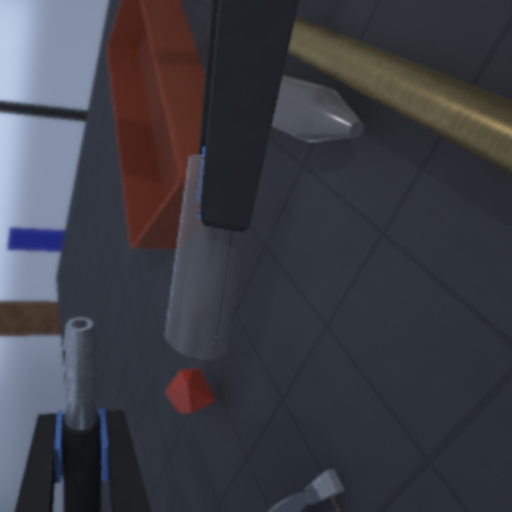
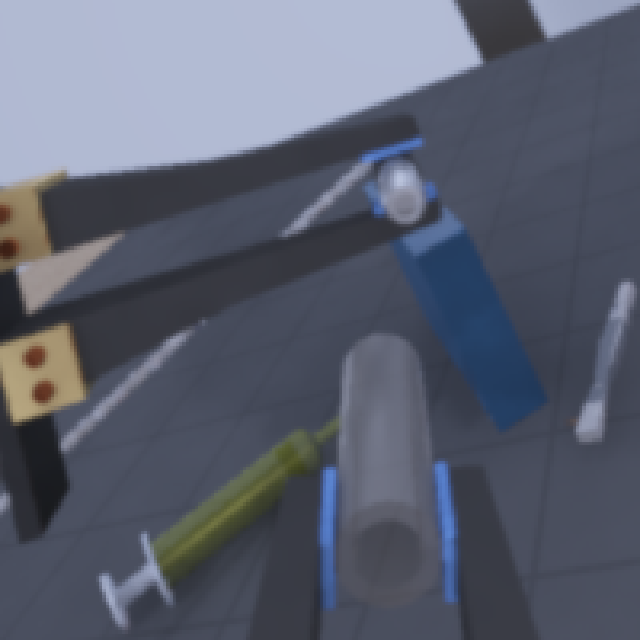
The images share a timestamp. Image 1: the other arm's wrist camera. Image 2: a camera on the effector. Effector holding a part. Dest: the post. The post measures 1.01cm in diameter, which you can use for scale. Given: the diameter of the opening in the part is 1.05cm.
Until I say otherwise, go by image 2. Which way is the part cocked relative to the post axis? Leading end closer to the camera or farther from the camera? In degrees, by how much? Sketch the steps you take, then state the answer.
Leading end at x=382, y=371
30 mm back along its center line: x=385, y=468
If it were straight, that would be at x=387, y=444
The difference has a component of 23.8 px farther from the camera
At about 6.19 px/mm, that's 23.8 / 6.19 = 3.8 mm
Its back end leans asin(3.8 / 30) = 7° that way, so its leading end points closer to the camera
Final answer: Closer, 7°

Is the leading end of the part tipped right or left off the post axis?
Right

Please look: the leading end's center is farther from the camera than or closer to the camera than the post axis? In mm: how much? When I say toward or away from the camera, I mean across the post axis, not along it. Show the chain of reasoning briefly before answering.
Image 2: leading end at x=382, y=371, post at x=405, y=204
Image 1: leading end at x=195, y=341, post at x=79, y=323
Let g be the gap along the axis, d the offset away from image 2's camera, and s the offset to the right in image 2
s ≈ -9.7 mm
In image 2 it looks 30.3 mm out along the axis: 0.21 g + 0.97 d + 0.12 s = 30.3
In image 1 it looks -5.3 mm out along the axis: 0.89 g - 0.06 d + 0.45 s = -5.3
Solving: g = 1.1 mm, d = 32.2 mm
Final answer: Farther, 32.2 mm

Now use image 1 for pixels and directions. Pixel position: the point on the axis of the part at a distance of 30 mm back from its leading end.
x=210, y=232

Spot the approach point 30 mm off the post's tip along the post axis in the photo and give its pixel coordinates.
x=78, y=223

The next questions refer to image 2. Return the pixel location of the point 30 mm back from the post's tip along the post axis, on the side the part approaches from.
x=415, y=240

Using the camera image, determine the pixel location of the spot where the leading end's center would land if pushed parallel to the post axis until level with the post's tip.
x=382, y=368

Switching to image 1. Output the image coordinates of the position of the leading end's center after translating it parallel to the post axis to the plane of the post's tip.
x=195, y=346

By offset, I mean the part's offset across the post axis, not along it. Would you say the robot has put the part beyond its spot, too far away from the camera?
No

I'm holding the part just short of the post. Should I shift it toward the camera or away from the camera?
I should shift it away from the camera.
